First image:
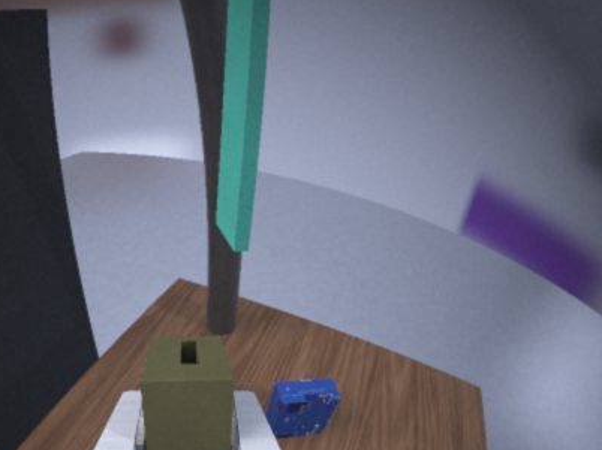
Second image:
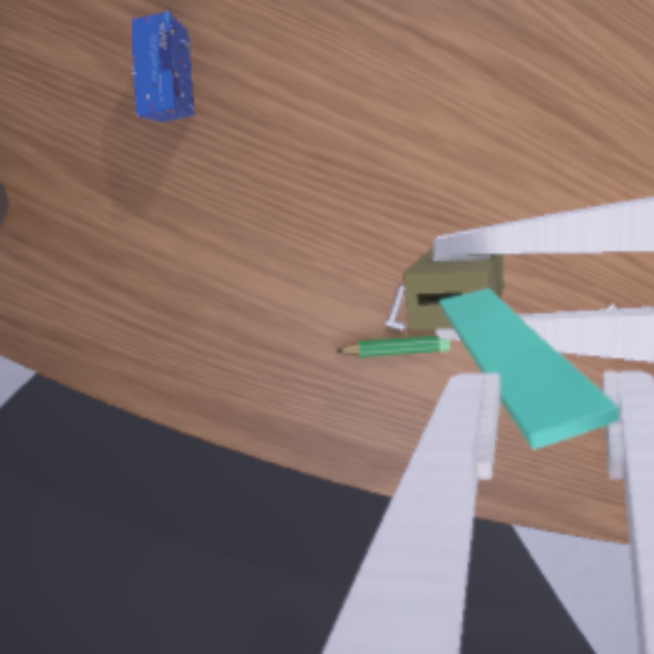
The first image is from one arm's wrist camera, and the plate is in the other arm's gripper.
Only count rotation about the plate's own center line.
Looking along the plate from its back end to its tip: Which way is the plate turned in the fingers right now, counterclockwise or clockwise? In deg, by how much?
Counterclockwise, 8 deg

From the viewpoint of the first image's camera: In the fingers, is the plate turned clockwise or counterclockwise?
Counterclockwise

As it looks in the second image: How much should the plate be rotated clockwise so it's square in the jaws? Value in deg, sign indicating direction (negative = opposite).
8

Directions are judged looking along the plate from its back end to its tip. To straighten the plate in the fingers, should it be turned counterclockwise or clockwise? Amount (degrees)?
Clockwise, 8 deg
